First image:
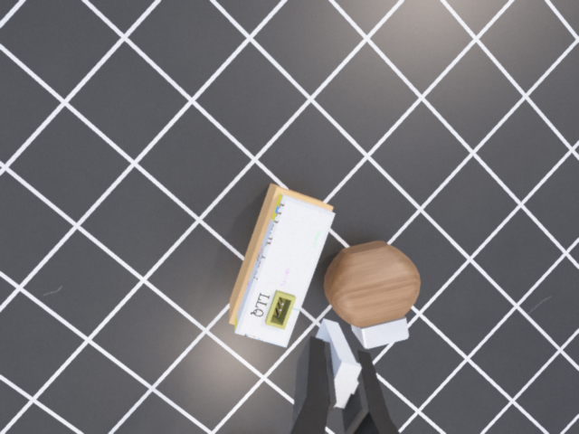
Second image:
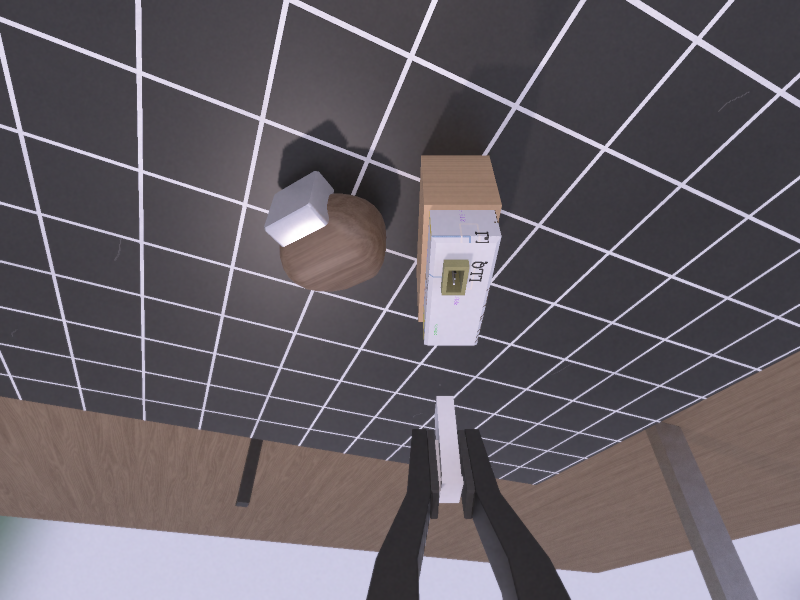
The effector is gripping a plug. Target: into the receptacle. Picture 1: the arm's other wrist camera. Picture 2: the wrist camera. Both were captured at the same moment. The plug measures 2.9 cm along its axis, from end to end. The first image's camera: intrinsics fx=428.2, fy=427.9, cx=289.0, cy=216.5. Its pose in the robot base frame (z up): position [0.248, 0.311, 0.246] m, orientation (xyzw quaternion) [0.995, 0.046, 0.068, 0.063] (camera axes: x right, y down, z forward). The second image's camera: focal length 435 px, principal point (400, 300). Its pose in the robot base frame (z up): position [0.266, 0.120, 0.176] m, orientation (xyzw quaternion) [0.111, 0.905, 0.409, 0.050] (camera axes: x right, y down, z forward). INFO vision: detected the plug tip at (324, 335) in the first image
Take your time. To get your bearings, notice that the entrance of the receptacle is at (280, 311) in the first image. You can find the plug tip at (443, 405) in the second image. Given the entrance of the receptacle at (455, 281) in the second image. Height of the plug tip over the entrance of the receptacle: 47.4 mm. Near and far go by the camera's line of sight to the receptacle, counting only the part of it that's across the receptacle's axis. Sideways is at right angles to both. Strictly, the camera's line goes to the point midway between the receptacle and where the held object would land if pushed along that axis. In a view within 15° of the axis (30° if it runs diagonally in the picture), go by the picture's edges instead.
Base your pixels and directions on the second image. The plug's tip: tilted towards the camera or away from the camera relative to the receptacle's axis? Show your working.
If it were straight, the plug would be seen about 62° from end-on
It's seen about 57° from end-on
Its tail end leans 62 - 57 = 5° towards the camera, so its tip points away from the camera
Answer: away

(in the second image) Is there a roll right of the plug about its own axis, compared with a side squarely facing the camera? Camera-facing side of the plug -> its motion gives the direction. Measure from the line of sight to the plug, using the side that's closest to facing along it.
yes

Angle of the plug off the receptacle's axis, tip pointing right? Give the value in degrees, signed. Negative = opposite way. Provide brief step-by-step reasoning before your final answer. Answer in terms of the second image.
Tip at (443, 405)
20 mm back along its center line: (448, 462)
If it were straight, that would be at (447, 464)
The difference has a component of 0.6 px right
At about 3.29 px/mm, that's 0.6 / 3.29 = 0.2 mm
Its tail end leans asin(0.2 / 20) = 1° that way, so its tip points left
Answer: -1

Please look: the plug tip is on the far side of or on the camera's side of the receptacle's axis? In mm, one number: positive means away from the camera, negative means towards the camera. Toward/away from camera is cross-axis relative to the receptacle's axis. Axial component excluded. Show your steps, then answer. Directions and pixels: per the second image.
The second image: tip at (443, 405), receptacle at (455, 281)
The first image: tip at (324, 335), receptacle at (280, 311)
Let g be the gap along the axis, d the offset away from the second image's camera, and s the offset to the right in the second image
s ≈ -8.2 mm
In the second image it looks 41.0 mm out along the axis: 0.73 g + 0.69 d + 0.02 s = 41.0
In the first image it looks 12.6 mm out along the axis: 0.36 g - 0.82 d - 0.44 s = 12.6
Solving: g = 47.2 mm, d = 9.7 mm
Answer: 9.7
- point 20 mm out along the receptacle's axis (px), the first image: (286, 328)
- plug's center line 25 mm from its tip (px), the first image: (339, 376)
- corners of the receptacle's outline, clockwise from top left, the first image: (279, 296), (291, 300), (282, 325), (270, 322)
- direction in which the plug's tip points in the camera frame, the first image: [-0.10, -0.21, 0.97]
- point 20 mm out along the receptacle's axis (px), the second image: (459, 321)
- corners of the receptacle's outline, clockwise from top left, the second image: (448, 270), (464, 270), (461, 292), (445, 292)
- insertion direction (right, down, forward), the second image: [0.00, -0.75, 0.66]
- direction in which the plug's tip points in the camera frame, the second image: [0.00, -0.69, 0.72]
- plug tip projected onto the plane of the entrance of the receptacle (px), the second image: (435, 299)
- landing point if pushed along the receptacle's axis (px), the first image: (302, 293)

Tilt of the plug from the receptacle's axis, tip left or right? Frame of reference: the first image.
right

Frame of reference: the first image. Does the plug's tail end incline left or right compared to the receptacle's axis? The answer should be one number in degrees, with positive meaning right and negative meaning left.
-3
